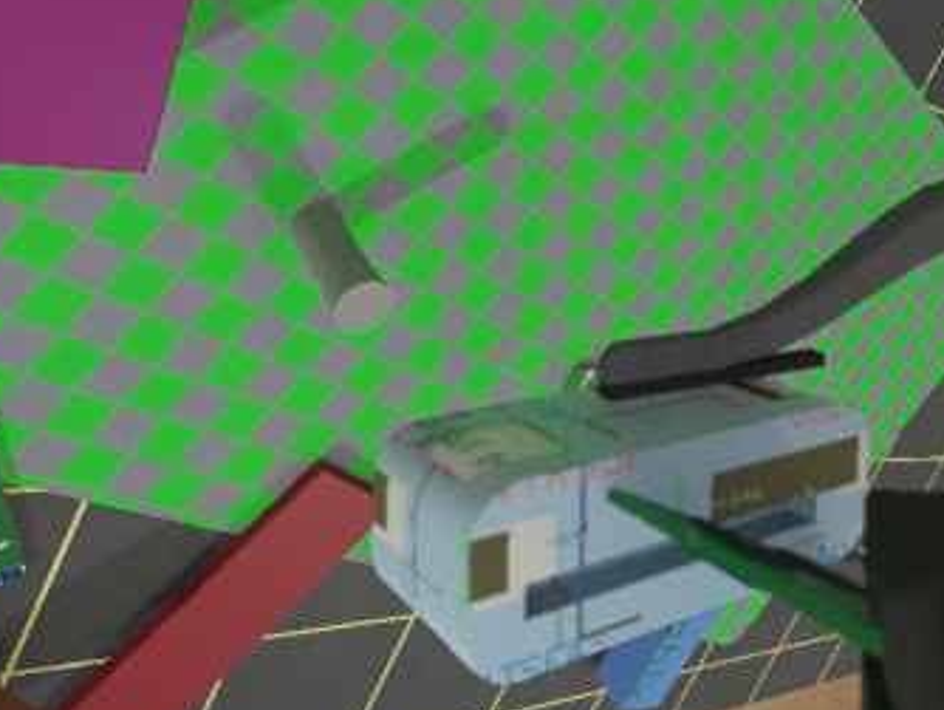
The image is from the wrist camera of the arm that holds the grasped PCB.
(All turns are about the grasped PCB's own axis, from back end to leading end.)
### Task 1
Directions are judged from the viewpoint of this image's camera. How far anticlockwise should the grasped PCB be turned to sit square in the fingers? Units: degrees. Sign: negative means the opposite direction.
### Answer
29
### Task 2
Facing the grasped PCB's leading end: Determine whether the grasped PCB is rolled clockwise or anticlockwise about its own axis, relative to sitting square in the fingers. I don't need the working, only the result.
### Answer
Anticlockwise
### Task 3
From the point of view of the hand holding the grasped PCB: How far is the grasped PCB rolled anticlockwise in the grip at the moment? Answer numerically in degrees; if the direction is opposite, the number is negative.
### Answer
-29
